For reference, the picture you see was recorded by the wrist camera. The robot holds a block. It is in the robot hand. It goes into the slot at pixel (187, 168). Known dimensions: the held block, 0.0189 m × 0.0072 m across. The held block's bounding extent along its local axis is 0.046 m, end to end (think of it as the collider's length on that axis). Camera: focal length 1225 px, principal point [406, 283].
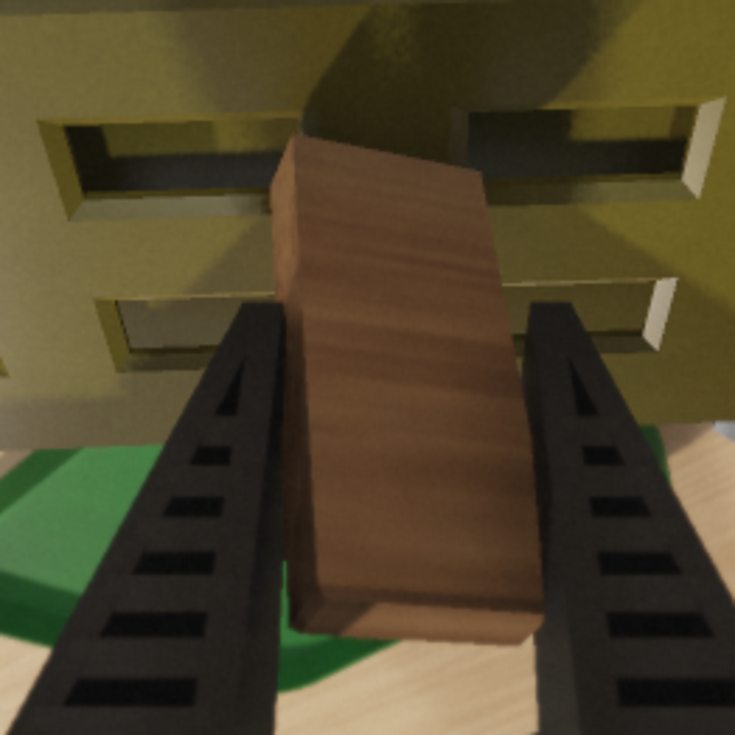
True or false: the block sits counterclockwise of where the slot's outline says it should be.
False.
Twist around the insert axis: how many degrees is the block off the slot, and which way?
21°, clockwise
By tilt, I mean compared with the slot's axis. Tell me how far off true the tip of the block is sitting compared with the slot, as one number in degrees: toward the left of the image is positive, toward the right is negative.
3°
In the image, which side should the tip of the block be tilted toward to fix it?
Right
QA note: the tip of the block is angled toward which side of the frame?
Left
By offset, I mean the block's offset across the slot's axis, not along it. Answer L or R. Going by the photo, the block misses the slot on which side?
R
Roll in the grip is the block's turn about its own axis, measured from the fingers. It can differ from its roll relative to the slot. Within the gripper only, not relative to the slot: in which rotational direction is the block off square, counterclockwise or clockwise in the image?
Clockwise
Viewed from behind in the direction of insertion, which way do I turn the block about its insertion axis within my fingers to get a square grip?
Anticlockwise
